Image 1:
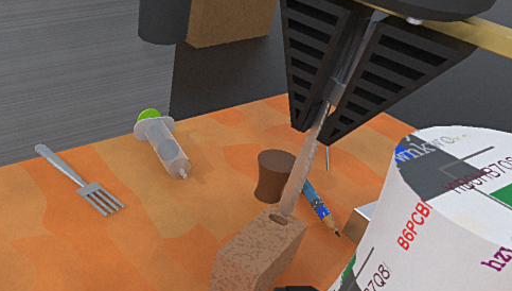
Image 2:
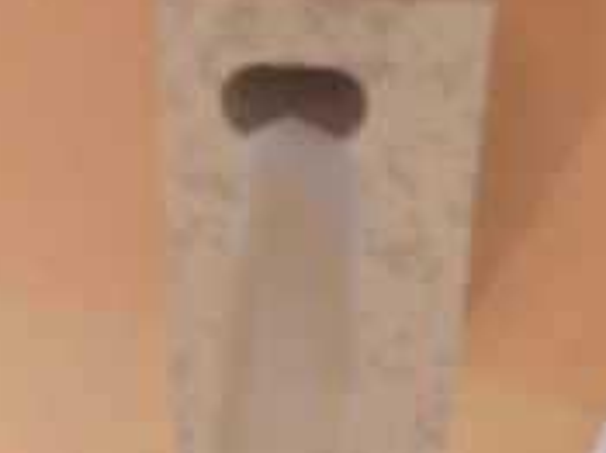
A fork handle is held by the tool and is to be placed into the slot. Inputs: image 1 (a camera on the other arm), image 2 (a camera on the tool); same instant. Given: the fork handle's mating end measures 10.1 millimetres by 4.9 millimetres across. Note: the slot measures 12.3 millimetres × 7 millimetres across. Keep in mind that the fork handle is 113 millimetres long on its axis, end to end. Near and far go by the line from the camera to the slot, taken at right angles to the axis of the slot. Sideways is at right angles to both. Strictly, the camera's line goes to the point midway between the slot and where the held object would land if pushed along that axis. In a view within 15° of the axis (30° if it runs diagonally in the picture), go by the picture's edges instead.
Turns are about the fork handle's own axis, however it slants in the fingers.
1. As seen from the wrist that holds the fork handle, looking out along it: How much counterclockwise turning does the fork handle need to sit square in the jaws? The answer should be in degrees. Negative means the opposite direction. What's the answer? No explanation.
26.0
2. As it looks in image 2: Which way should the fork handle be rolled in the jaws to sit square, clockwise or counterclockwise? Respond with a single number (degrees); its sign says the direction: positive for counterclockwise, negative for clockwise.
26.0
